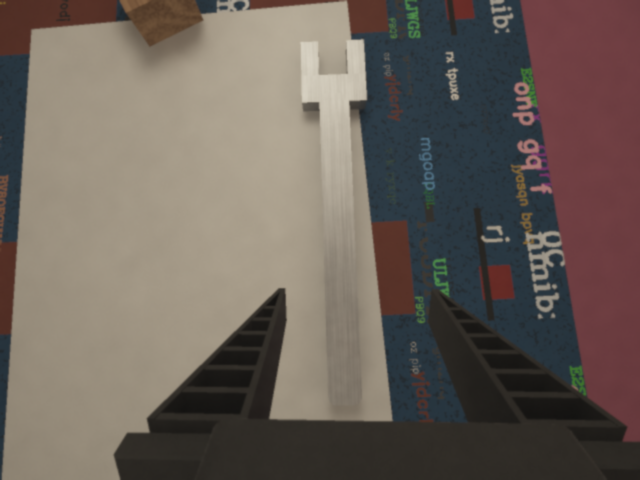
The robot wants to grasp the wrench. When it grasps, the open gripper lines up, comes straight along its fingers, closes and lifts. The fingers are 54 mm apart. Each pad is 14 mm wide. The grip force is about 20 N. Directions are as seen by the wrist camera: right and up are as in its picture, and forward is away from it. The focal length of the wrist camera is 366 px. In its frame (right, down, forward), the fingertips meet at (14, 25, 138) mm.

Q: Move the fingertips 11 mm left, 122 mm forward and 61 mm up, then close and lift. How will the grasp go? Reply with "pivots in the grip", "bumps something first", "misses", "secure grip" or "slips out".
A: secure grip

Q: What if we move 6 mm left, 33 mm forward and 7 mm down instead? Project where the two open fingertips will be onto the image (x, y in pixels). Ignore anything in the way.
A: (279, 307) and (395, 309)

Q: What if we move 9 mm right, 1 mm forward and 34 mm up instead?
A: (309, 213) and (452, 214)
